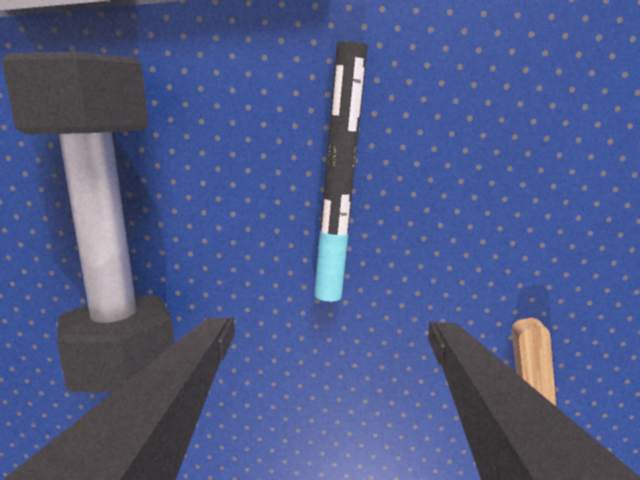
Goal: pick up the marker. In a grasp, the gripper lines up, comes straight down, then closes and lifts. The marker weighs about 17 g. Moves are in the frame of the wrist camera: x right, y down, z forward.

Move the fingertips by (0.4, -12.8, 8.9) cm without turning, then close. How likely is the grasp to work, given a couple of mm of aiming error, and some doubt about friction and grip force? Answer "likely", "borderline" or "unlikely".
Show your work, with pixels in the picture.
Open fingertips: (275, 48) and (395, 49)
Their height above the table: 0.5 cm
Way in: clear.
The fingers overlap it by 1.1 cm from their tips.
Width at the pads: 1.5 cm
Once gripped, the pads press on it head-on.
Weight: about 17 g
Center of mass: (339, 180), 6.9 cm horizontally from the middle of where it's gripped
The pads can hold that.
Answer: likely

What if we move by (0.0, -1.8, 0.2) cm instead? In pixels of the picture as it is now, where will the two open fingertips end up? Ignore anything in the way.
(236, 270) and (426, 274)

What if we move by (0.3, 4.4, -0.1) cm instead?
(244, 462) and (440, 467)

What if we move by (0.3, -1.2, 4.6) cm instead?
(262, 278) and (409, 280)

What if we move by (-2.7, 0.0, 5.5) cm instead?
(198, 302) and (339, 305)
